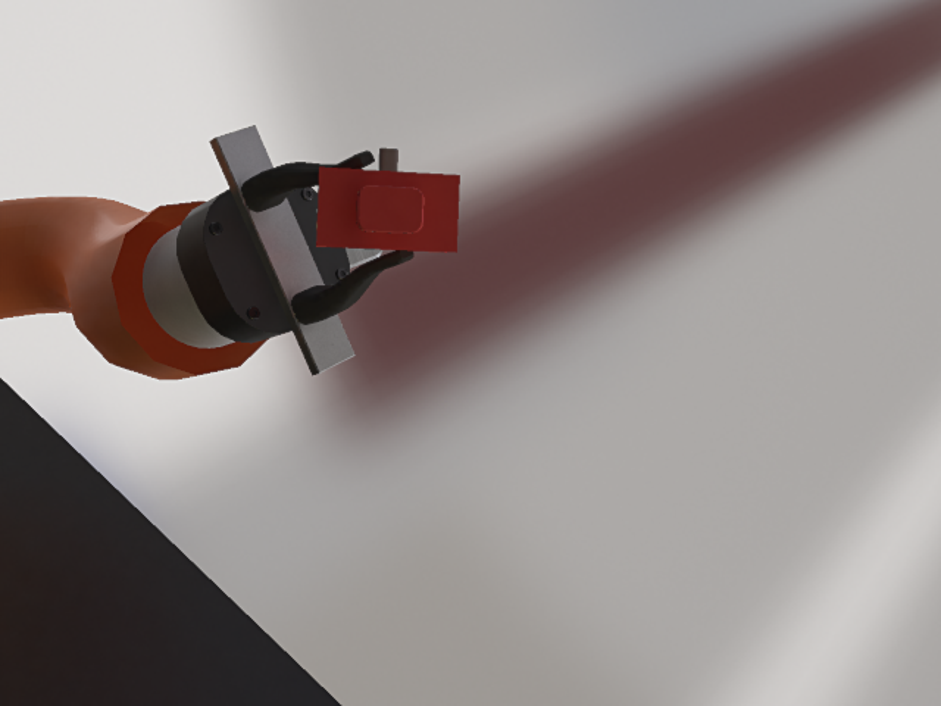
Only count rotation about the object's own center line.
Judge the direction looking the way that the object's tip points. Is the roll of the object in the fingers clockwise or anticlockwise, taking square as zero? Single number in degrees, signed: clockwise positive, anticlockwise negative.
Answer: -25

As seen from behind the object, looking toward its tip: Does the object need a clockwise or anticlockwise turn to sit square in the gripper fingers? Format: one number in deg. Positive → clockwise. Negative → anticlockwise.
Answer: +25
